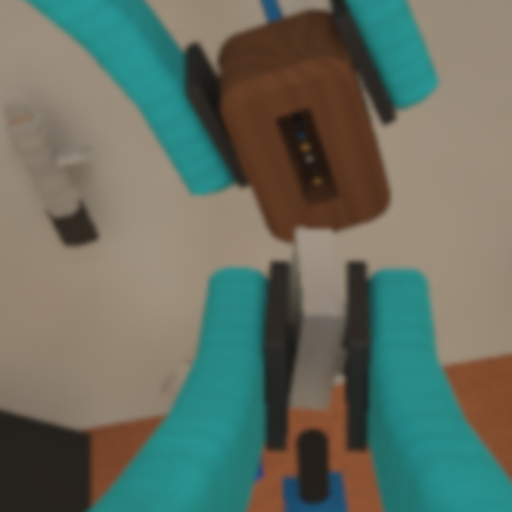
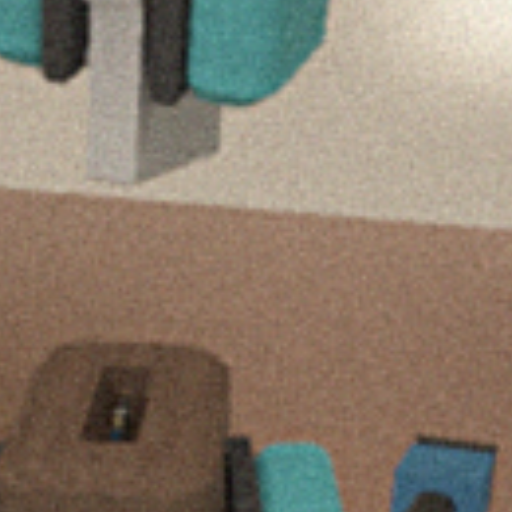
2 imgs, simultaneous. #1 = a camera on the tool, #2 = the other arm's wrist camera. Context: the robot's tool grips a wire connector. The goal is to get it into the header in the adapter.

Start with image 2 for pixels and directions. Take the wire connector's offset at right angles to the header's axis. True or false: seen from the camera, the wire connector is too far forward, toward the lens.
False

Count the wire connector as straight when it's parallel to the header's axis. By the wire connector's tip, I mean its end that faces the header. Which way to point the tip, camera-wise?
Away from the camera.

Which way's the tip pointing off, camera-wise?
Toward the camera.

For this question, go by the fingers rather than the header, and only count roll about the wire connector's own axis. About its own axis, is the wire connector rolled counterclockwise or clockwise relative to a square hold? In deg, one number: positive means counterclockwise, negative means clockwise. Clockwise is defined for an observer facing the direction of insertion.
-7

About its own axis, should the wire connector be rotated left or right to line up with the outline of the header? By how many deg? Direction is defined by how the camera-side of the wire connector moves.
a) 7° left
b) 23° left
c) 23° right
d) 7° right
c

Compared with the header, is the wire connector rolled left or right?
Left

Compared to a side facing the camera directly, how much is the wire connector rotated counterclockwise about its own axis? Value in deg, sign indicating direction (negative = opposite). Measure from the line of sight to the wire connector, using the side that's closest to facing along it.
-28

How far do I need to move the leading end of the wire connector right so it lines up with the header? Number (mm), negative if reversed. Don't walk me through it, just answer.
-3

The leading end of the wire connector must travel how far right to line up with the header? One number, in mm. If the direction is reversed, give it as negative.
-3

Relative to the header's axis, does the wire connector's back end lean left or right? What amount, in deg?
3° right

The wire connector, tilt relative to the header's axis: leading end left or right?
Left
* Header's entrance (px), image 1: [308, 159]
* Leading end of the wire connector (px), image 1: [306, 271]
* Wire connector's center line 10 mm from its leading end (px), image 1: [312, 327]
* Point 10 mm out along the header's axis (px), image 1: [315, 199]
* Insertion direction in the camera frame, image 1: [-0.07, -0.67, 0.74]
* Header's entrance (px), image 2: [119, 402]
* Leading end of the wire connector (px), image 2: [155, 166]
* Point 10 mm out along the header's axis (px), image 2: [117, 298]
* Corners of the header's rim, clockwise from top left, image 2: [102, 364], [156, 366], [137, 443], [78, 441]
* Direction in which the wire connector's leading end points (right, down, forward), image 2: [-0.02, 0.90, 0.43]
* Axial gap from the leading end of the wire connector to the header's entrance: 21 mm
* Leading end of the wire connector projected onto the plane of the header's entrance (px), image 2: [156, 389]
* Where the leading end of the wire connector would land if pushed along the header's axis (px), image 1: [293, 181]

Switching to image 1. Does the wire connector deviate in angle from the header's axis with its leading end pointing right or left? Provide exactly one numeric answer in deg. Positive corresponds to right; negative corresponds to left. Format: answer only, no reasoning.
2

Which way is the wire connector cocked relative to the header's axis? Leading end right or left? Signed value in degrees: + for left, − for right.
-2
